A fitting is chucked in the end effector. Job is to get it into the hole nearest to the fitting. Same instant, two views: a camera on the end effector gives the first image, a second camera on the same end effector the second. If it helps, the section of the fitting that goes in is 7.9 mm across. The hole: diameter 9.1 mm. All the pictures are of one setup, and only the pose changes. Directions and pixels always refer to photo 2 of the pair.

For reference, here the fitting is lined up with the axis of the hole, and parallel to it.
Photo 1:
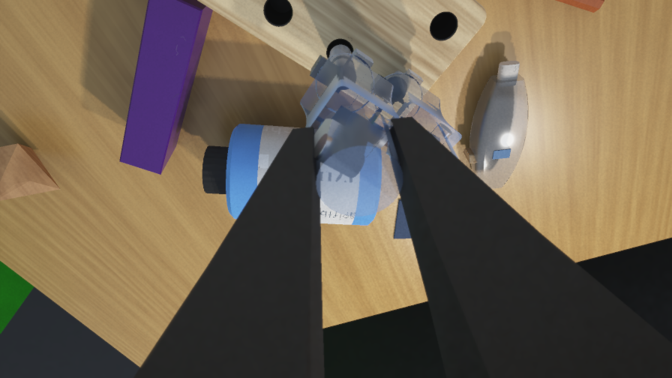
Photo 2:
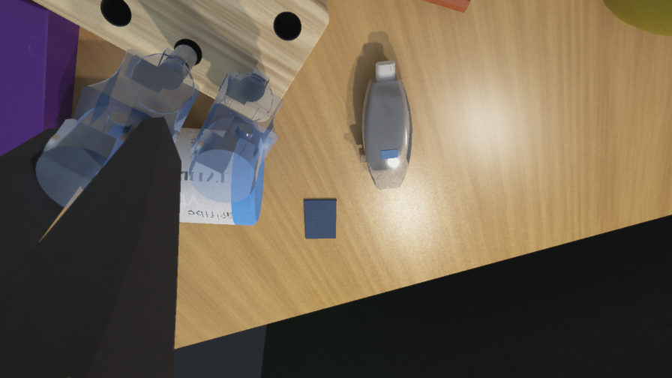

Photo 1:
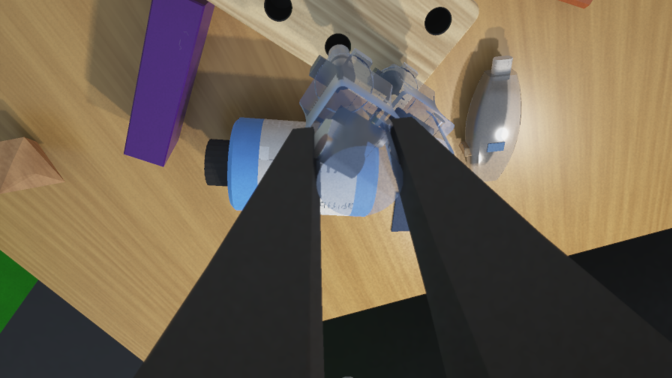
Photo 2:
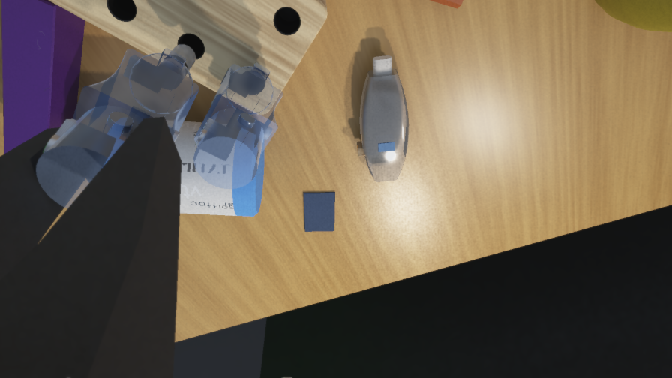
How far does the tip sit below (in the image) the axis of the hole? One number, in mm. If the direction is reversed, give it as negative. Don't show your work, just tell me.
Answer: 0.0

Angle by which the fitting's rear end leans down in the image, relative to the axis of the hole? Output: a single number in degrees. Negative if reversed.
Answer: 0

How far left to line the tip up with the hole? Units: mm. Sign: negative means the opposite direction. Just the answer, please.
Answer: 0.0

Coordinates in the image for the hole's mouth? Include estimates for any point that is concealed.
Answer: (191, 46)

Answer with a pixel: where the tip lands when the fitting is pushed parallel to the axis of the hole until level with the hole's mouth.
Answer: (191, 47)
